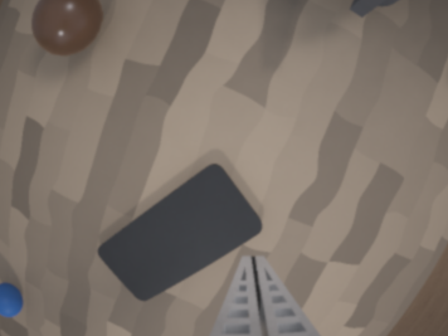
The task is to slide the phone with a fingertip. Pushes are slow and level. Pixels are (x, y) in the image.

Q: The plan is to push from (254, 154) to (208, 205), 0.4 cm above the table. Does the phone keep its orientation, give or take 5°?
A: Yes.
